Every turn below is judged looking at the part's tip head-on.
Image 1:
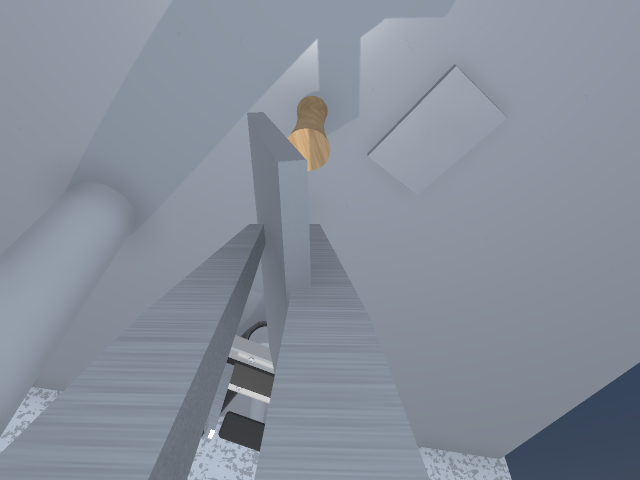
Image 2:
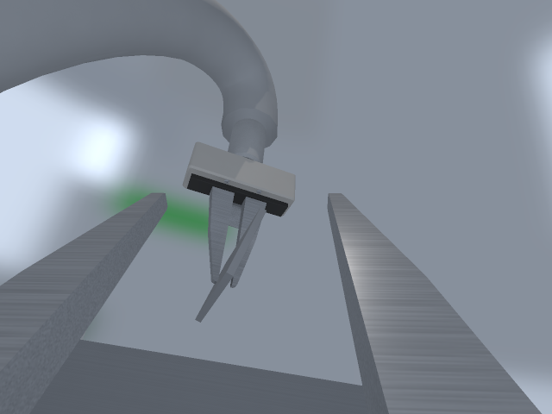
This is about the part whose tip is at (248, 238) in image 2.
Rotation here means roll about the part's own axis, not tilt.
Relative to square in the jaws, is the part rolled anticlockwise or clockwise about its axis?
clockwise
